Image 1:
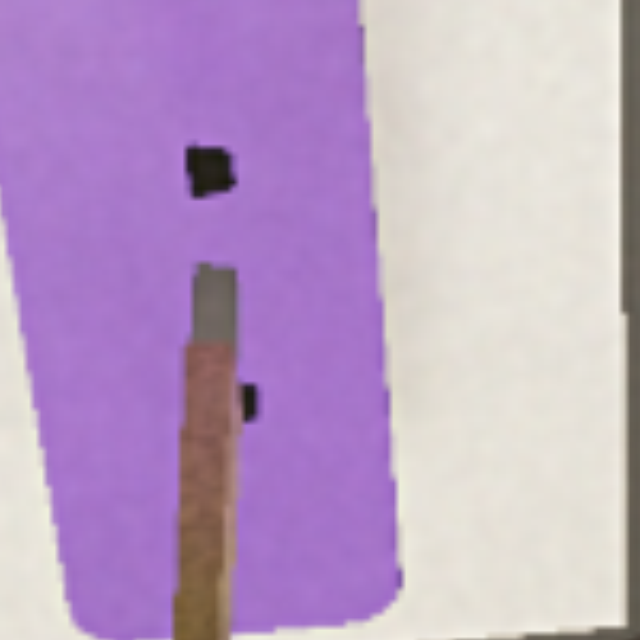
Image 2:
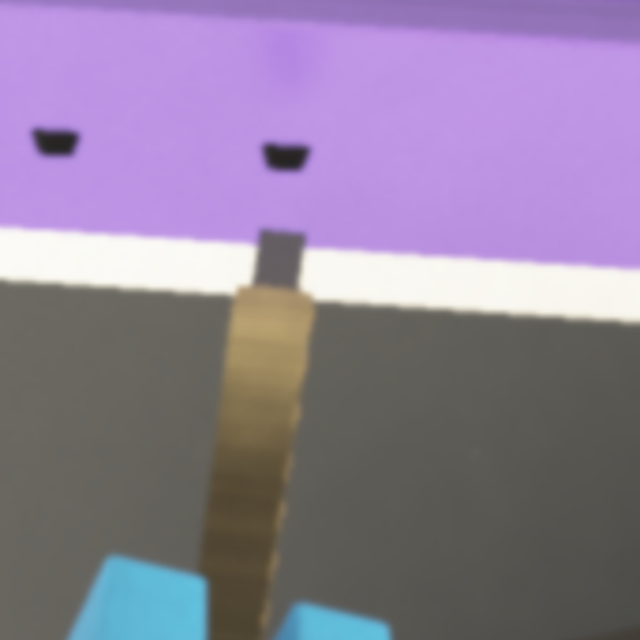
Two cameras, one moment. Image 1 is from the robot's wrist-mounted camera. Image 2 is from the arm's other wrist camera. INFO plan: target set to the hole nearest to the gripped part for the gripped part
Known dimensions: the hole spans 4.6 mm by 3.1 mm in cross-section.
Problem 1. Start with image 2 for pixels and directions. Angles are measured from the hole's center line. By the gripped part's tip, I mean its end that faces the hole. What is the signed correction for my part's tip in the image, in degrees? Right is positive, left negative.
-4°

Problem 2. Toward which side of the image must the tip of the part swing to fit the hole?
Left

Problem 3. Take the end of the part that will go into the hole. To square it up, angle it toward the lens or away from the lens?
Toward the lens

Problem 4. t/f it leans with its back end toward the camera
true
